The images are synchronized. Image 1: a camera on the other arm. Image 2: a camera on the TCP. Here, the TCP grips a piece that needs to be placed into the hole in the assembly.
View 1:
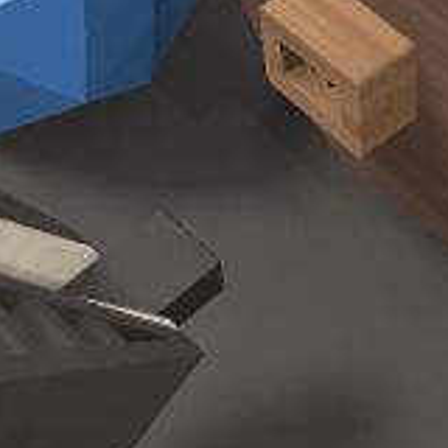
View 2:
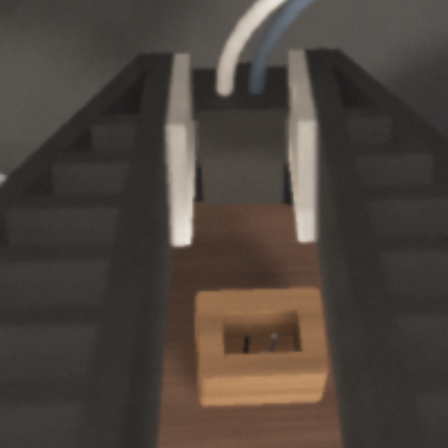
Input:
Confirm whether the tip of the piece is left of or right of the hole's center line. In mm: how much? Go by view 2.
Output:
5.2 mm left
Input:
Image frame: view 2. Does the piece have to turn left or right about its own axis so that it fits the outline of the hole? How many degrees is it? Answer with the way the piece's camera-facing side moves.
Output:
3° right
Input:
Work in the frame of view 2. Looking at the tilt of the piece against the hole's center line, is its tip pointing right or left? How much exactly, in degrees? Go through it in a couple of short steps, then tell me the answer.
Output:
Tip at [242, 185]
20 mm back along its center line: [240, 100]
If it were straight, that would be at [250, 100]
The difference has a component of 10.1 px left
At about 7.53 px/mm, that's 10.1 / 7.53 = 1.3 mm
Its tail end leans asin(1.3 / 20) = 4° that way, so its tip points right
Answer: 4° right
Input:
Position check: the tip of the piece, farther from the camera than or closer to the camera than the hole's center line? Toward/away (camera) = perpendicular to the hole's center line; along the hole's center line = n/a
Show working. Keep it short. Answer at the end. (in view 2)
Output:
View 2: tip at [242, 185], hole at [261, 331]
View 1: tip at [194, 247], hole at [310, 82]
Let g be the gap along the axis, d the offset away from view 2's camera, and s the offset to the right in view 2
s ≈ -5.2 mm
In view 2 it looks 20.5 mm out along the axis: 0.47 g + 0.88 d + 0.02 s = 20.5
In view 1 it looks 24.5 mm out along the axis: 0.92 g + 0.36 d + 0.18 s = 24.5
Solving: g = 23.4 mm, d = 10.9 mm
Answer: farther
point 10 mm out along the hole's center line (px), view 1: [251, 122]
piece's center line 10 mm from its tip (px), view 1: [135, 296]
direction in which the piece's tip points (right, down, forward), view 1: [0.69, -0.55, 0.46]
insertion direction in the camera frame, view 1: [0.74, -0.51, 0.44]
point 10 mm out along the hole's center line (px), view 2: [265, 300]
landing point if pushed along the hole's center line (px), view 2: [235, 268]
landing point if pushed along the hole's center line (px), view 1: [330, 151]
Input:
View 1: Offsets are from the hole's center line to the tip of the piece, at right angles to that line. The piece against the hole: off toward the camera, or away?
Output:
away
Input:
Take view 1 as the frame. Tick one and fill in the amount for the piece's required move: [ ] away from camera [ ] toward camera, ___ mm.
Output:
Toward camera, 7.7 mm
